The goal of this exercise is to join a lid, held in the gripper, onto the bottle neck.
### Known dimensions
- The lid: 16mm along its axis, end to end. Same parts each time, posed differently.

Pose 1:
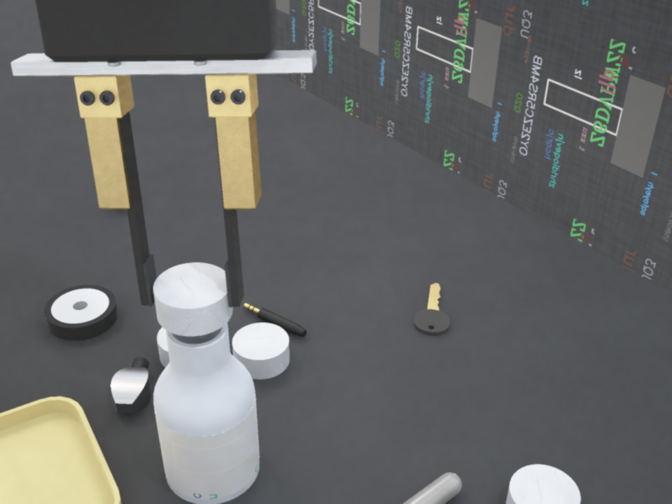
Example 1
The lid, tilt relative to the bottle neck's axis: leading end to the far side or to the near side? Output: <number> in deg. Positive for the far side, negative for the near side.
0.2
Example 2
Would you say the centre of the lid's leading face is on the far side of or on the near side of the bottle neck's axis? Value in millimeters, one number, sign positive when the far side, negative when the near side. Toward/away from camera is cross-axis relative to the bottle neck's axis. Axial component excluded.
-0.1
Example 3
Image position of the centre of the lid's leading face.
(195, 312)
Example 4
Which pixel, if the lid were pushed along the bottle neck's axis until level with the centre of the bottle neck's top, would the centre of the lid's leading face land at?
(196, 327)

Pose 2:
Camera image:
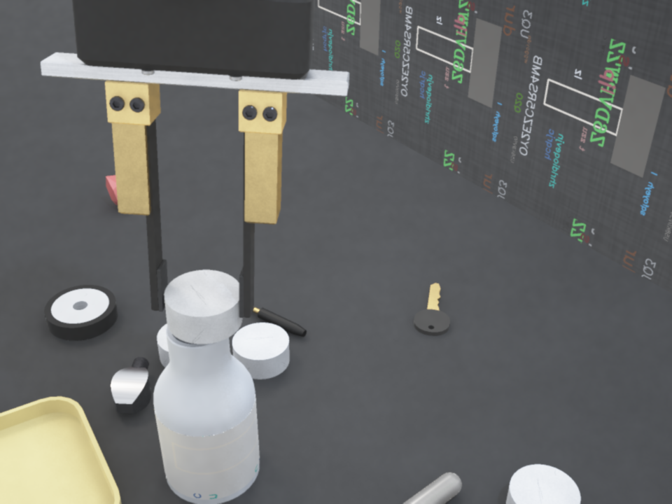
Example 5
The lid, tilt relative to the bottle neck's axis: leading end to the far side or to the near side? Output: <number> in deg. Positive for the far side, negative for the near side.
0.6
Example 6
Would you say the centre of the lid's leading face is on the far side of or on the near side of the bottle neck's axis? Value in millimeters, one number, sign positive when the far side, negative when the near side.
-2.6
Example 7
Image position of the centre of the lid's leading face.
(204, 319)
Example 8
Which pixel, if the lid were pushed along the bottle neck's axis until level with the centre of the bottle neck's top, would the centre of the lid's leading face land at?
(206, 329)
